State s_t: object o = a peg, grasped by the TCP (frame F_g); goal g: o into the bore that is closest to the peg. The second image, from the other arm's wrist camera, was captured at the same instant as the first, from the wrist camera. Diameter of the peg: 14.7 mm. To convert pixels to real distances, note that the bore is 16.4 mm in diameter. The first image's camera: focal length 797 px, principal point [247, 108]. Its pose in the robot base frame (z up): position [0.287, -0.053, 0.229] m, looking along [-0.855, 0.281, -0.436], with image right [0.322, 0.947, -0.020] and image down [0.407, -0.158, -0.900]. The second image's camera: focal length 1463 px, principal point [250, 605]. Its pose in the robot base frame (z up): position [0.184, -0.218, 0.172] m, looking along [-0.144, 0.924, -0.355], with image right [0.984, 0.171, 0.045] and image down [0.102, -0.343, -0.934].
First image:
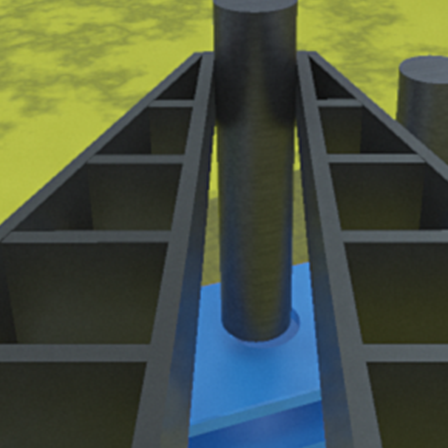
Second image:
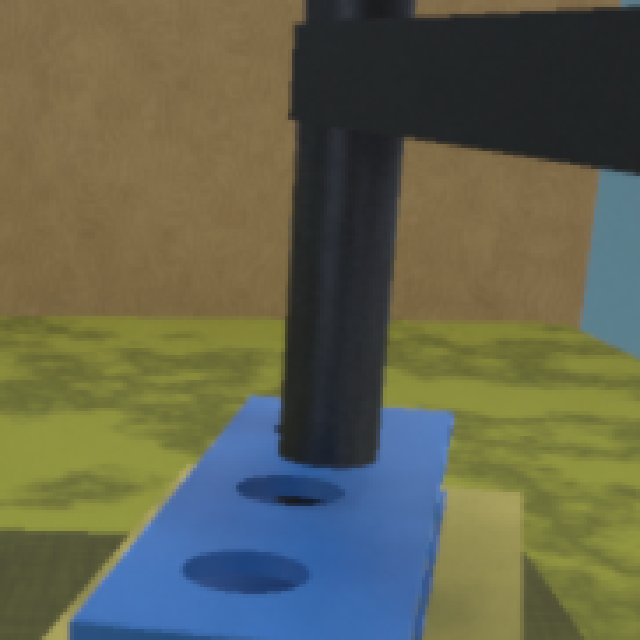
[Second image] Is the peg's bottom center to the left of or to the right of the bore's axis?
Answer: Right

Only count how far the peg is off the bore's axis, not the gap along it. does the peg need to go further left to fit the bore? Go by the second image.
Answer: yes

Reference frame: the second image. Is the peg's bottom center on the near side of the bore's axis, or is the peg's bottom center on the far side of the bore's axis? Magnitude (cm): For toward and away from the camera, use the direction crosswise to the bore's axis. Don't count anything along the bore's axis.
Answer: 0.4 cm to the near side

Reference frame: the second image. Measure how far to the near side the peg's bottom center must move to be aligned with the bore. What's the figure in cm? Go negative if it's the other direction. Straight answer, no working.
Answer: -0.4

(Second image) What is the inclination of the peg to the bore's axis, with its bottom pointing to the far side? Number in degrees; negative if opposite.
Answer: -1

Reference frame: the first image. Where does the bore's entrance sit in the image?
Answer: [262, 321]

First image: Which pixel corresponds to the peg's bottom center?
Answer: [256, 317]

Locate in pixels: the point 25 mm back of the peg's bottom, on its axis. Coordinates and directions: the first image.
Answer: [255, 217]

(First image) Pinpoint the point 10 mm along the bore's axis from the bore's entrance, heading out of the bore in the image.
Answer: [262, 285]

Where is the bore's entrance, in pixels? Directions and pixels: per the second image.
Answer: [290, 490]

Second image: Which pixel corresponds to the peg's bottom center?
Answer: [328, 455]

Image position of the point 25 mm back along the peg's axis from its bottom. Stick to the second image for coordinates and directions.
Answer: [340, 282]

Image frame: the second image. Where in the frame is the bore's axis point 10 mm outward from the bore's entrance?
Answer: [293, 425]

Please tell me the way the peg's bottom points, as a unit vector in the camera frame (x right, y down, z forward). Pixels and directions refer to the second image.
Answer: [-0.05, 0.94, 0.34]

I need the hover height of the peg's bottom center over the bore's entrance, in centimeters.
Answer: 0.7

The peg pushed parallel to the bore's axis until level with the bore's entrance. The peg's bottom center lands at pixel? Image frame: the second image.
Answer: [325, 499]

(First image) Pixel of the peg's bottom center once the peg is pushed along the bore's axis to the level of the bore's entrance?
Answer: [256, 342]

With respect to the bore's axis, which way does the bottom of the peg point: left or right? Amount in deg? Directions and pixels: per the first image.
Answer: 1 degree left

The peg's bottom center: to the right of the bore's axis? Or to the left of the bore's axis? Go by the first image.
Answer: Left
